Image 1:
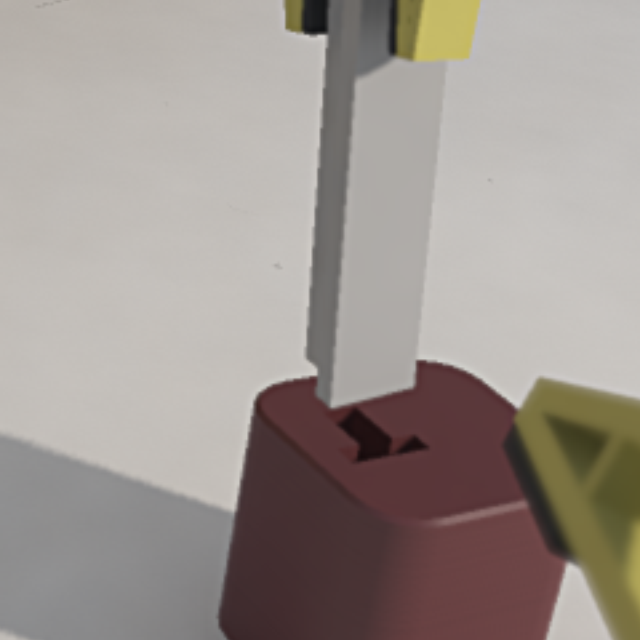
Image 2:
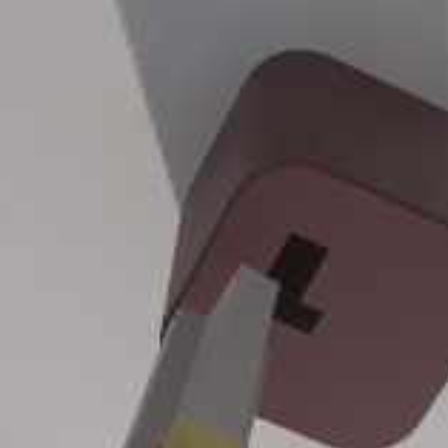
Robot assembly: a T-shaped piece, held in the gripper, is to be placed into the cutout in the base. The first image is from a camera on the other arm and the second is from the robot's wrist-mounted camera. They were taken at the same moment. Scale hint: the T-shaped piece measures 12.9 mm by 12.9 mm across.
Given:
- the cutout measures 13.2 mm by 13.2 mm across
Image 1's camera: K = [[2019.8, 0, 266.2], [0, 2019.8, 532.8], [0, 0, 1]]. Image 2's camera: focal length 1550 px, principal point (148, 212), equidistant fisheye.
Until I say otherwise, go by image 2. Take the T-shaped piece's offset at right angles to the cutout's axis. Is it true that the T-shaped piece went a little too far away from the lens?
No
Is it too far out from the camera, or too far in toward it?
Too far in toward the camera, 1.1 mm.
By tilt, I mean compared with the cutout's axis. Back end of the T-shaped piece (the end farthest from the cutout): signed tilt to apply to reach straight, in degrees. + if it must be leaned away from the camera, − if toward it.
4°
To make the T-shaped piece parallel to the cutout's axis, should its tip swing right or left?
Left
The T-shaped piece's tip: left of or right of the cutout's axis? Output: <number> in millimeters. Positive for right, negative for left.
-6.4
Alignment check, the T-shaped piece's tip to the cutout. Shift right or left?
Right
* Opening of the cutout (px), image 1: (365, 432)
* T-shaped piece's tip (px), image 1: (347, 375)
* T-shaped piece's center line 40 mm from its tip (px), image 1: (369, 92)
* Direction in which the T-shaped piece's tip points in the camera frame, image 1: [-0.05, 0.82, 0.56]
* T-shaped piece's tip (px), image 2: (236, 312)
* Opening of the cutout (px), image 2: (288, 279)
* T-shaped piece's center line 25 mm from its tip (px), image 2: (205, 417)
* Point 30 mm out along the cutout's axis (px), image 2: (282, 411)
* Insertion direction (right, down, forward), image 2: [0.10, -0.48, 0.87]
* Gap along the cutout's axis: 10.8 mm
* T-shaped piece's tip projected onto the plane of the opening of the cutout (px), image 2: (240, 268)
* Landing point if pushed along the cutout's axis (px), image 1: (333, 444)
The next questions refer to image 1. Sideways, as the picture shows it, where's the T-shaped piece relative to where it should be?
Too far left
